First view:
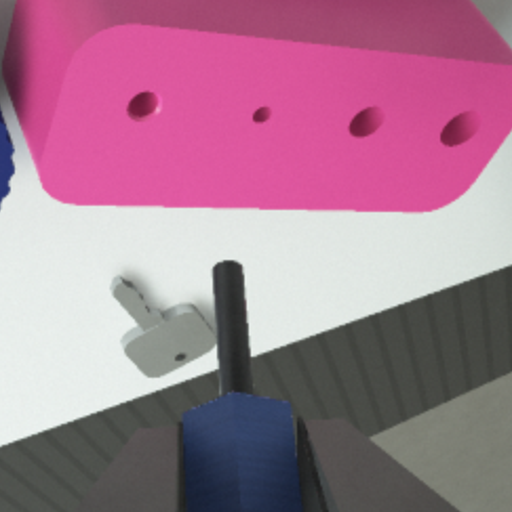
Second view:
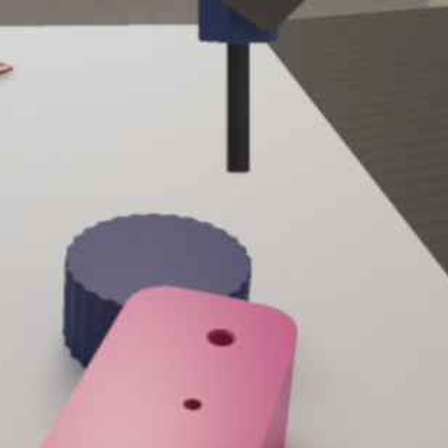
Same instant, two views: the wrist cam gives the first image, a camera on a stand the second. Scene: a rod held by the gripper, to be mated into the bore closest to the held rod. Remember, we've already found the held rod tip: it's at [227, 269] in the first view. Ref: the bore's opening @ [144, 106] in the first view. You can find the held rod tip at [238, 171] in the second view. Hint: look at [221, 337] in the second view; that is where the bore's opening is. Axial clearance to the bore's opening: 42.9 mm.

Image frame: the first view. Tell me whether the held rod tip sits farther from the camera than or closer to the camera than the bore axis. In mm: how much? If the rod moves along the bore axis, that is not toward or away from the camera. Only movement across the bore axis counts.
0 mm

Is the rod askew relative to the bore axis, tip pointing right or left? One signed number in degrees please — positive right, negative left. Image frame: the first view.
17
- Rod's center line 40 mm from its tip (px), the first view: [244, 492]
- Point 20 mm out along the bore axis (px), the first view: [178, 178]
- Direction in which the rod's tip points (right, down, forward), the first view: [-0.02, -0.85, 0.53]
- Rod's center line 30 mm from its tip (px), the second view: [238, 33]
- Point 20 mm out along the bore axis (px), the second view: [227, 262]
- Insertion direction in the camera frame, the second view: [-0.08, 0.93, 0.35]
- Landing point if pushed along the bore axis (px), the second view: [222, 339]
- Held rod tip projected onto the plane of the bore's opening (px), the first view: [148, 104]

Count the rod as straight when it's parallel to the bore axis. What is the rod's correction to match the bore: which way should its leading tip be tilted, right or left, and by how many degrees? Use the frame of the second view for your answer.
Left, 5 degrees

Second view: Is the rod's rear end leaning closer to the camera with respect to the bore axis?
No
